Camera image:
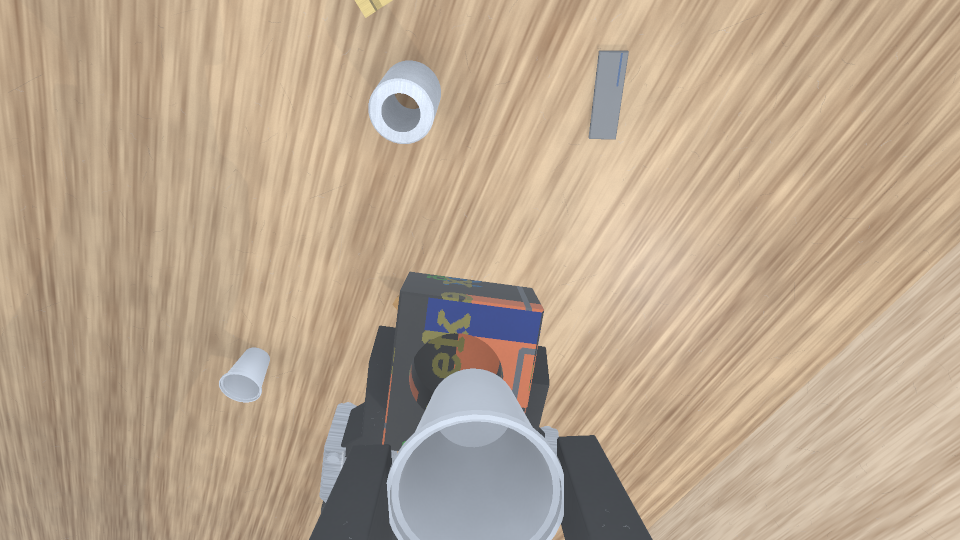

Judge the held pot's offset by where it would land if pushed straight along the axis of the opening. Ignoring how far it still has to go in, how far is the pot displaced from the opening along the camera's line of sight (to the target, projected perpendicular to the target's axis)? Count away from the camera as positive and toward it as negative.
+2 mm

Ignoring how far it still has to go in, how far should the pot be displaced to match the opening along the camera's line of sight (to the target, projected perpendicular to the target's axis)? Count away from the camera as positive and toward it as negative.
-2 mm

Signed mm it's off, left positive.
-5 mm
